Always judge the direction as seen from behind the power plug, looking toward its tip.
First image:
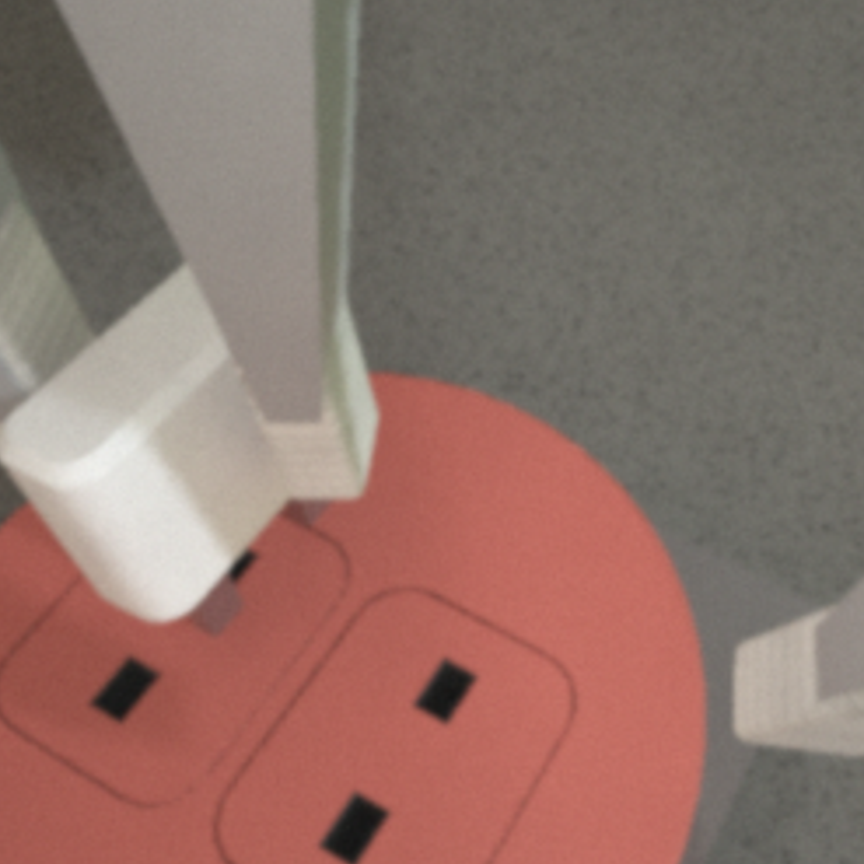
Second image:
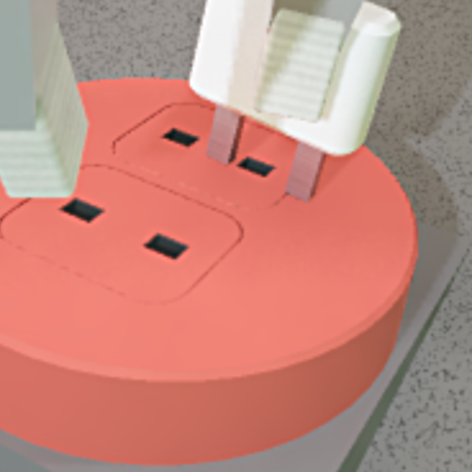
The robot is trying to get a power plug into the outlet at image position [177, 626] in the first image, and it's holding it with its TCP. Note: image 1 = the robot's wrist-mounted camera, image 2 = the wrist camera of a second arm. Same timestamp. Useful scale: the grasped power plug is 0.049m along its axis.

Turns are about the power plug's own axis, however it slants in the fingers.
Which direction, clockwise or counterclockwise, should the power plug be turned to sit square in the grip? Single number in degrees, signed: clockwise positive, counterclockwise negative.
-27

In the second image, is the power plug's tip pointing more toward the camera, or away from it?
away

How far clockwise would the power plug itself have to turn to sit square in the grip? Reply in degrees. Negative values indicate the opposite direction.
-27
